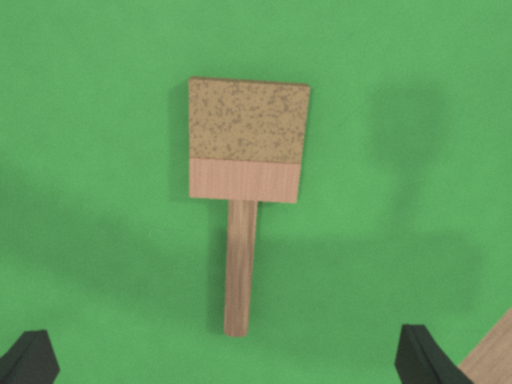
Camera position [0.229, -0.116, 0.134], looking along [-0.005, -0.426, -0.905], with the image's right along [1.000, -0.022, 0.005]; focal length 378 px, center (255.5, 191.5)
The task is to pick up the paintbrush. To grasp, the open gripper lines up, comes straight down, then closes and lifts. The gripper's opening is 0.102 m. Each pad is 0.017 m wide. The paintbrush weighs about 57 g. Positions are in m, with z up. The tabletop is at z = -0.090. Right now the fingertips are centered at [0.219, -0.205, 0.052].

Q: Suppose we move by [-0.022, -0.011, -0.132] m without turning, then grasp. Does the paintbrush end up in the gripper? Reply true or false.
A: false

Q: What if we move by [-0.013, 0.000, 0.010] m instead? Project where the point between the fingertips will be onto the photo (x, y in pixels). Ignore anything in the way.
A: [175, 377]
